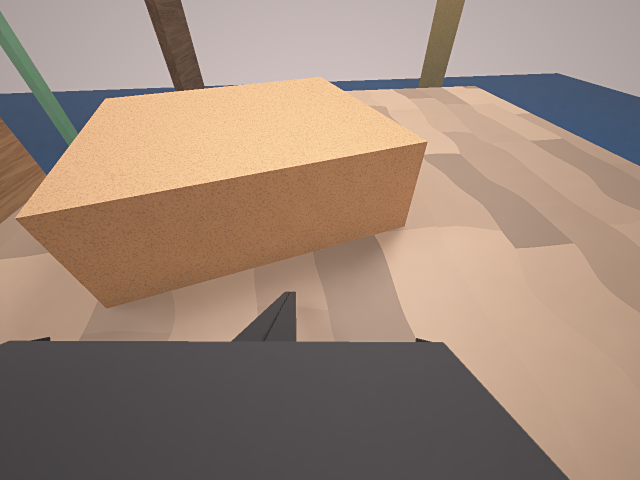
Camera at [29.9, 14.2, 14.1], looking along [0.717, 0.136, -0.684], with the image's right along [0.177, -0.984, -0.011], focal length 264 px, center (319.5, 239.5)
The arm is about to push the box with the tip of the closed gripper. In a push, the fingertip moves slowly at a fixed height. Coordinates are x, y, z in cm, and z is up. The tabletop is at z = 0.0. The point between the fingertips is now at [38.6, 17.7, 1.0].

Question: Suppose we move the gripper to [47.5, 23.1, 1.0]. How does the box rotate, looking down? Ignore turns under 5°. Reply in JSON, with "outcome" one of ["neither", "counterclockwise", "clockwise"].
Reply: {"outcome": "neither"}

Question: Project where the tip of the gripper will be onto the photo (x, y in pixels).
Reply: [256, 202]

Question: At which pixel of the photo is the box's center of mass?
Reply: [245, 158]

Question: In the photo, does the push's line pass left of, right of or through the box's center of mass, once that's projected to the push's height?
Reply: Through it

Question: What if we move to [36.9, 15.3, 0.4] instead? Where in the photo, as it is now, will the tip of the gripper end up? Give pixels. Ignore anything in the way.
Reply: [324, 334]

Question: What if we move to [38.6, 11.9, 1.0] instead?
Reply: [389, 310]
